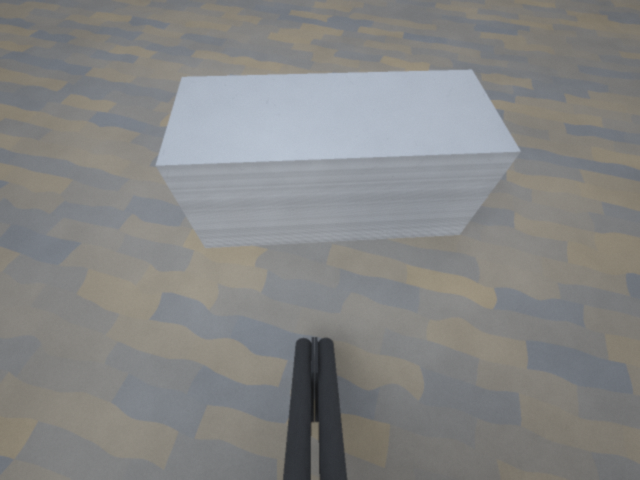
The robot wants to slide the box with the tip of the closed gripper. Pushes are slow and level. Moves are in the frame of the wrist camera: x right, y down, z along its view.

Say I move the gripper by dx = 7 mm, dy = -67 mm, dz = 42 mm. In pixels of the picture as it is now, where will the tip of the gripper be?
(329, 199)

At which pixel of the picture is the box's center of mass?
(332, 162)

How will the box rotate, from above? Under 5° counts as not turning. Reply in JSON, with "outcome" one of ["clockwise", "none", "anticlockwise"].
{"outcome": "none"}
